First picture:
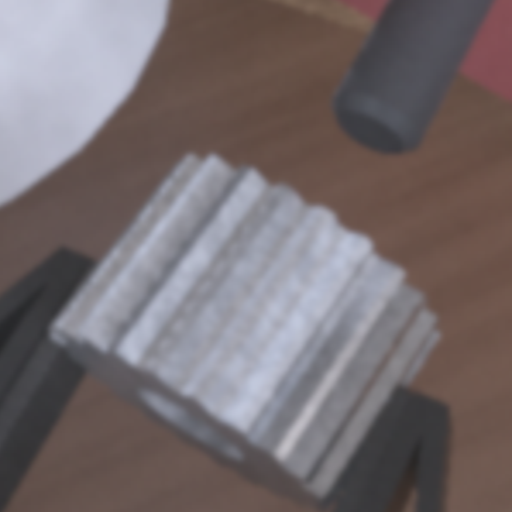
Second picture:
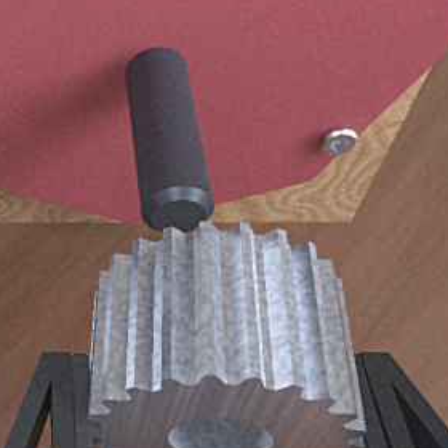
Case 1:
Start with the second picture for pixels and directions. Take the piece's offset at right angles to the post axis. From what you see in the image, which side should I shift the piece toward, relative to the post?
The left

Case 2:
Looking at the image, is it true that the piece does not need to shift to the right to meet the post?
Yes

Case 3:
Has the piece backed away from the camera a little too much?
No

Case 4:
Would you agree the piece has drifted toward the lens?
Yes

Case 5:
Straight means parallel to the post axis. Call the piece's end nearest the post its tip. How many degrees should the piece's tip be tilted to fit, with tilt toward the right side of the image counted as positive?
-6°

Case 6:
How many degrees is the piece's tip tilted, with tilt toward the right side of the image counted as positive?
6°

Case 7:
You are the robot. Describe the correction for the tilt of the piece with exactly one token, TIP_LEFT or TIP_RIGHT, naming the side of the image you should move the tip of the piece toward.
TIP_LEFT

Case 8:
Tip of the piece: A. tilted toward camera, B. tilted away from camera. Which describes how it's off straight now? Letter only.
B

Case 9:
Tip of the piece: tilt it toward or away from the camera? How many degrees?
Toward, 2°
